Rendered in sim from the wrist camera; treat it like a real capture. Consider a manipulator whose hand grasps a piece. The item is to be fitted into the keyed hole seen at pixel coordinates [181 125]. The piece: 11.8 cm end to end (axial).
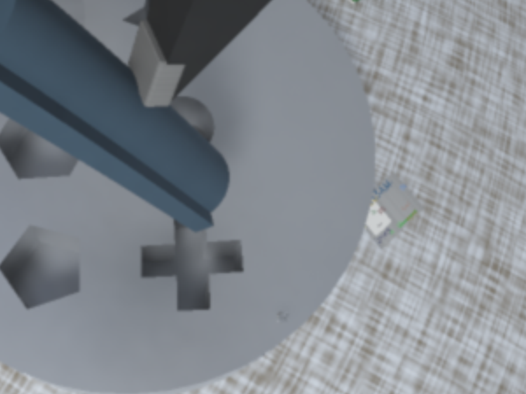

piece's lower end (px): (193, 181)
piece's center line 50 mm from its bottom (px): (126, 129)
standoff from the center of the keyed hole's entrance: 43.3 mm
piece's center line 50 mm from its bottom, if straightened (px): (200, 112)
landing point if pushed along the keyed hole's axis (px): (188, 221)
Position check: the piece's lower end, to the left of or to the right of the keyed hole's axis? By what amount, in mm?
right, 6.4 mm
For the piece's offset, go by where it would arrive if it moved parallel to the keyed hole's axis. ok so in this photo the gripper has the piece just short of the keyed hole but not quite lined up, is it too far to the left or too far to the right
too far to the right
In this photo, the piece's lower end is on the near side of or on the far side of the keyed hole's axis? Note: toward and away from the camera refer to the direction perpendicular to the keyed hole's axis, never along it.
near side
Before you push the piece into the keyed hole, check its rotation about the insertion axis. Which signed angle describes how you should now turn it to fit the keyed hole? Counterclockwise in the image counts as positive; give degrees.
-8°
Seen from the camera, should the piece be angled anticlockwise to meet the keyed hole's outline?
No
